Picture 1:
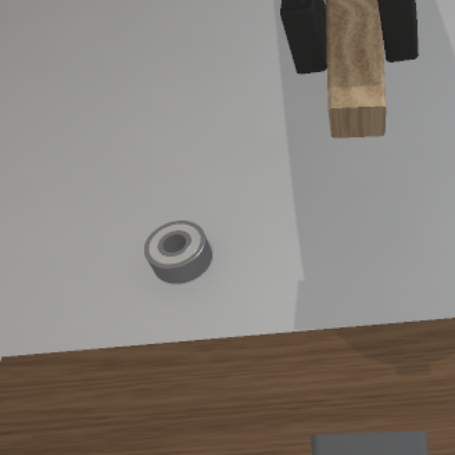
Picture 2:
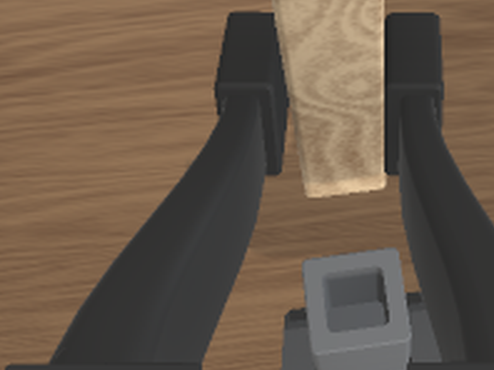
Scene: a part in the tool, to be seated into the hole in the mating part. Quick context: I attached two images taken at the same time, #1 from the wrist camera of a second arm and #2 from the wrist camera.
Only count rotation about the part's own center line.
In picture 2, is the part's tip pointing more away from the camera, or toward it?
Away
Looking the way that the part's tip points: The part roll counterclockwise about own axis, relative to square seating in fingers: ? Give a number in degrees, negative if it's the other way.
8
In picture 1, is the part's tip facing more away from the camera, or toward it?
Toward
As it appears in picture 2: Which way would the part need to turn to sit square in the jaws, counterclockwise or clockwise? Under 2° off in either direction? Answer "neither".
Clockwise
